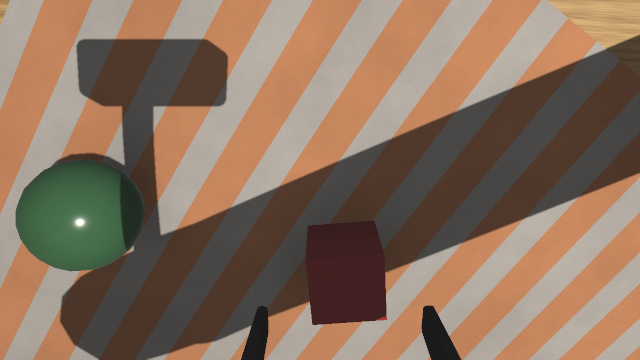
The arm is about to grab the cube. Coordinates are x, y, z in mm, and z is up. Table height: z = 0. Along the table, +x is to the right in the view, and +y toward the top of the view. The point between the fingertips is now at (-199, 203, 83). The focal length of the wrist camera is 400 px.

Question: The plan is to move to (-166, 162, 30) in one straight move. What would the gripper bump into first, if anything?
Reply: The cube

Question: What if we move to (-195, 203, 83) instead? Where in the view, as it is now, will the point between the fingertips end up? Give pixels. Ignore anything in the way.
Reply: (352, 318)

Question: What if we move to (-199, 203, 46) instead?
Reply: (341, 271)

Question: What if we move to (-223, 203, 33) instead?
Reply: (295, 258)

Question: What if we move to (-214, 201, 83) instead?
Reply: (309, 321)

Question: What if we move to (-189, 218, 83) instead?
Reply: (369, 288)

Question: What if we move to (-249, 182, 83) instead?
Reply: (231, 356)

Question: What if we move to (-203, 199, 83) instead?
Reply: (335, 326)
